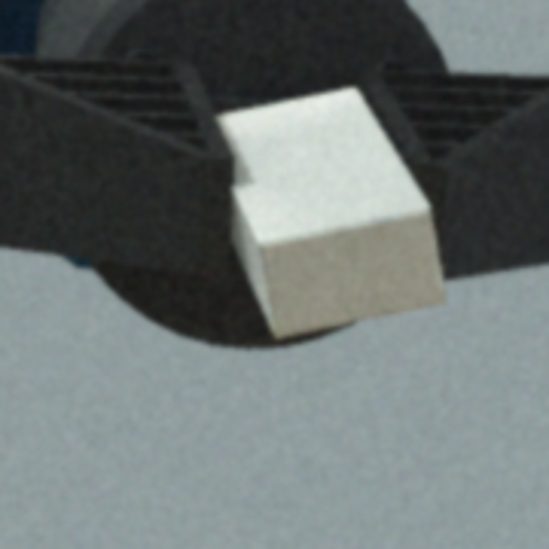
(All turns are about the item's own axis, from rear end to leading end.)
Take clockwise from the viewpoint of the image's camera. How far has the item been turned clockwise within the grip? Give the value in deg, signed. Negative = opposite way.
-14
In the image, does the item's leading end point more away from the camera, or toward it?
toward
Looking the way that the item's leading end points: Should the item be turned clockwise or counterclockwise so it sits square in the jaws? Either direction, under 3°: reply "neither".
counterclockwise
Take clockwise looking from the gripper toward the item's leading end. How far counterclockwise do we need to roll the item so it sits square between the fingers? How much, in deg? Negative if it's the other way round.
14
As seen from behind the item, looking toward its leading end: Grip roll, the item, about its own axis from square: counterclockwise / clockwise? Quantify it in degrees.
clockwise, 14°
